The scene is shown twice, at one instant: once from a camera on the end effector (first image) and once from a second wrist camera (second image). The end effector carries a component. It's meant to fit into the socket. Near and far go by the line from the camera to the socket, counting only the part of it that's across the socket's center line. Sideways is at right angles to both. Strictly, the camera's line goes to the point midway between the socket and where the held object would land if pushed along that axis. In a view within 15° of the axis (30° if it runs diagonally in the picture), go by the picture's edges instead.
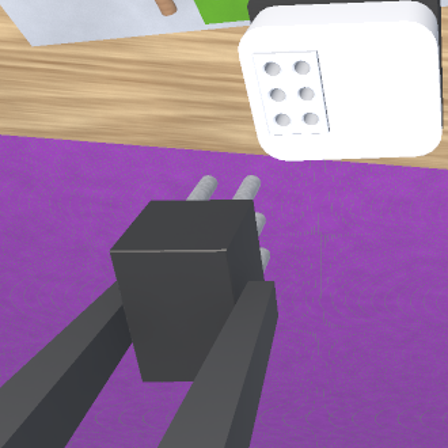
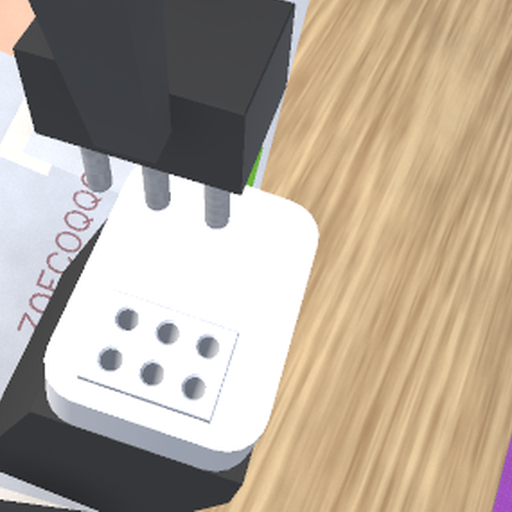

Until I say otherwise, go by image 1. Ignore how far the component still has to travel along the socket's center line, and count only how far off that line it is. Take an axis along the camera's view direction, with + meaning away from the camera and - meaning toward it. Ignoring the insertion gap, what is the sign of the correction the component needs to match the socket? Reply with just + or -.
+

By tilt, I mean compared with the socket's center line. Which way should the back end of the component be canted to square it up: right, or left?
It should be canted right.

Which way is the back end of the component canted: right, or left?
It's canted left.

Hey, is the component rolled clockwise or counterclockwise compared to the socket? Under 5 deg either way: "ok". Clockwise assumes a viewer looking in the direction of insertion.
ok

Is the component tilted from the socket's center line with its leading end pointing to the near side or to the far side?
Far side
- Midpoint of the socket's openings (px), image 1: (291, 95)
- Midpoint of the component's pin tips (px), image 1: (236, 219)
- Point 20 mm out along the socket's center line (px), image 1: (281, 120)
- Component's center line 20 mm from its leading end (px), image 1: (214, 260)
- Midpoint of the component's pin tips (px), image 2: (170, 175)
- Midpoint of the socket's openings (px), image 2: (161, 352)
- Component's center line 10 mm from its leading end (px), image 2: (168, 145)
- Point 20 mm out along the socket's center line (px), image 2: (168, 326)
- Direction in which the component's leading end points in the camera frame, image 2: [-0.09, 0.64, 0.76]
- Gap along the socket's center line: 87.7 mm
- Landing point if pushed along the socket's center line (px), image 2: (141, 334)
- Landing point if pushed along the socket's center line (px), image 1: (296, 80)

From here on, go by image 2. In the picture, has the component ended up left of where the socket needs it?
Yes
